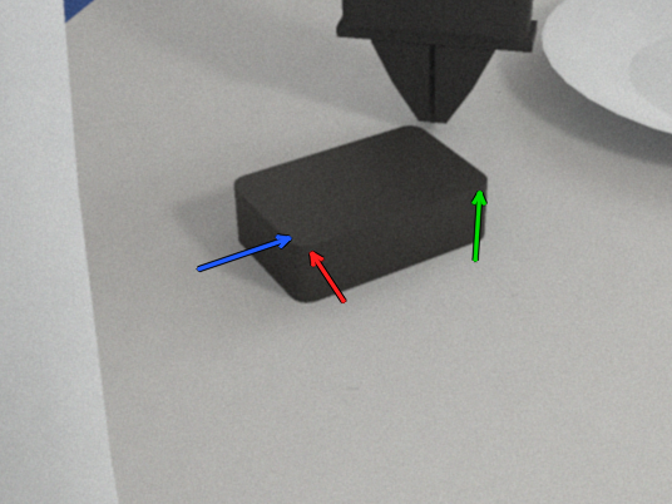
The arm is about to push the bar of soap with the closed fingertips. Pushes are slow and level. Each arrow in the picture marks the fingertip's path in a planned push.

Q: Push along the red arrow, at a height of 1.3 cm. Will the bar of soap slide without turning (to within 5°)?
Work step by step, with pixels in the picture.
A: The push goes from (343, 301) to (311, 253).
In the picture, it goes mostly up.
The center of mass is at (361, 208).
The push's line passes left of the center of mass.
Pushing up, left of the center of mass, turns it clockwise.
Answer: No.
